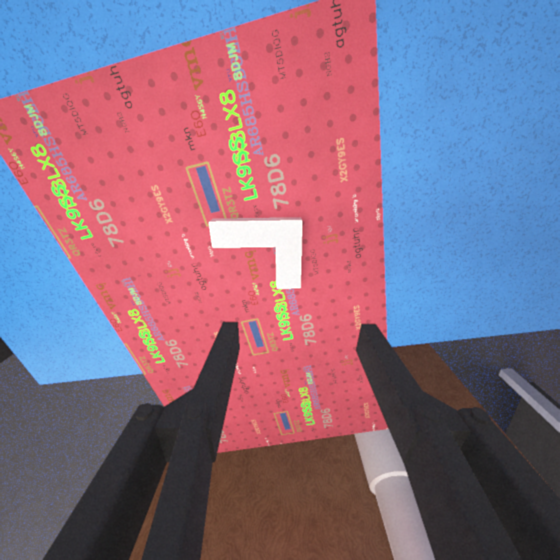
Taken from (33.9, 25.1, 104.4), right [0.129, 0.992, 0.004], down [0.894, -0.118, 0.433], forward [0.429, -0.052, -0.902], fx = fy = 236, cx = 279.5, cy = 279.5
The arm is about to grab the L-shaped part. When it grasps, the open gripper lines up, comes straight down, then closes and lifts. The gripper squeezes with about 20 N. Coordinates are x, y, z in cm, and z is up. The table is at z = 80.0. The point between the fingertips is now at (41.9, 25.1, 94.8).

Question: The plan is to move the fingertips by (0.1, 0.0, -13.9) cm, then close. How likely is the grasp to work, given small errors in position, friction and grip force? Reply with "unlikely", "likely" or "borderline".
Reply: borderline

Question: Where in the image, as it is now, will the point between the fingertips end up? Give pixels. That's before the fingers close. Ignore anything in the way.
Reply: (288, 251)

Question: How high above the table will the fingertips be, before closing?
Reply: 0.9 cm
